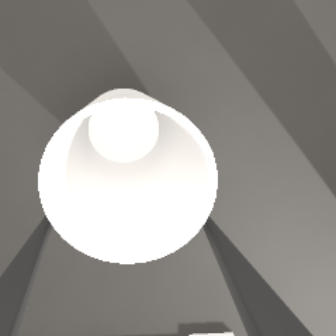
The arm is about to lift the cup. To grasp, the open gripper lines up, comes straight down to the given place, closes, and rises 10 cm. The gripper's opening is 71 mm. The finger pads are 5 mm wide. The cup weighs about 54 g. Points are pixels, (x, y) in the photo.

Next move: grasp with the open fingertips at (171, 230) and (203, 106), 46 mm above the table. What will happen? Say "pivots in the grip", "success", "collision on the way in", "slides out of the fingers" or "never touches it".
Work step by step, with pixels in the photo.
Way in: clear.
The fingers overlap it by 29 mm from their tips.
They meet a corner or a slope.
That's too steep for friction to hold.
Answer: slides out of the fingers
